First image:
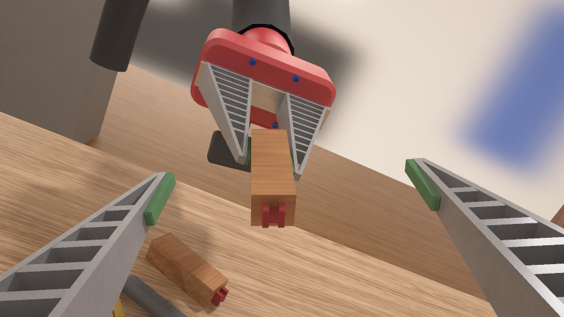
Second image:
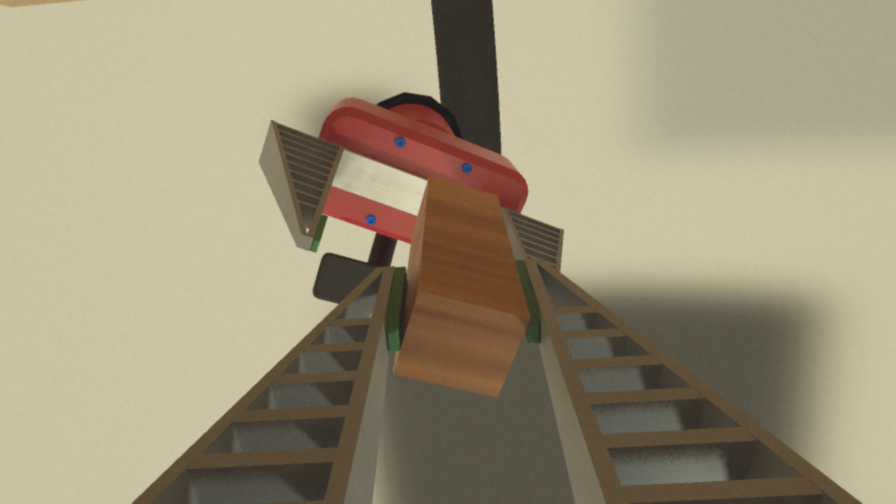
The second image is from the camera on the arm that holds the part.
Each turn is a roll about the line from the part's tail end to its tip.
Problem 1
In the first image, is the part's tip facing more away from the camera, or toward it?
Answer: toward
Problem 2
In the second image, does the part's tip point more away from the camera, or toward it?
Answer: away
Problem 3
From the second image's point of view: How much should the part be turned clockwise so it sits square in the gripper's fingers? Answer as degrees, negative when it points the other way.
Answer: -20
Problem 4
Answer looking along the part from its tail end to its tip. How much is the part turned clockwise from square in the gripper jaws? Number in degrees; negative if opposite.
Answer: 20
